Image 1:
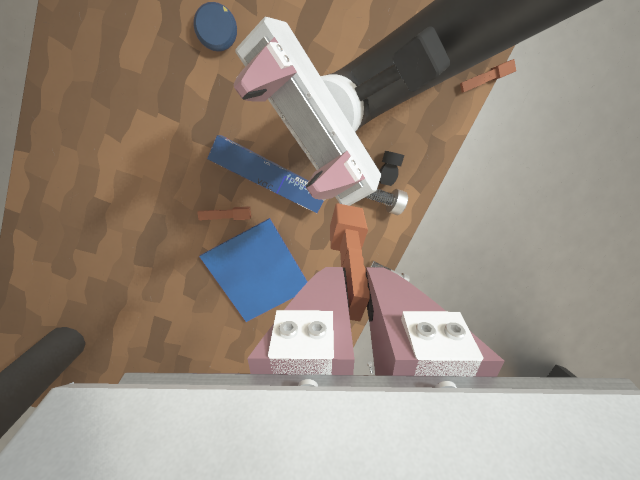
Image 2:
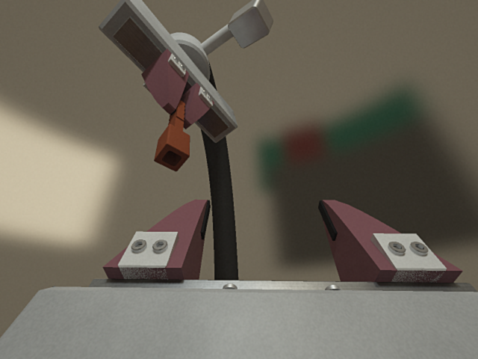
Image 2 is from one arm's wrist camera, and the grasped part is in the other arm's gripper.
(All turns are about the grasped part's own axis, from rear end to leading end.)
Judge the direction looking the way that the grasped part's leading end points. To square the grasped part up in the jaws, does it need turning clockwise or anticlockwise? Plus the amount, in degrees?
12.4° anticlockwise

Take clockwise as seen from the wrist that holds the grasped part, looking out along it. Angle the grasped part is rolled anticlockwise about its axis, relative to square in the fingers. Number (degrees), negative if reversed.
-12.4

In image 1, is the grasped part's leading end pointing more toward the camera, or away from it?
away

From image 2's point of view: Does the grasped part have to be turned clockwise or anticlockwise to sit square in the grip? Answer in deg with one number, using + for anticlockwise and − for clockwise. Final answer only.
-12.4

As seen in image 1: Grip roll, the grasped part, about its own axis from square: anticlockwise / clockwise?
clockwise
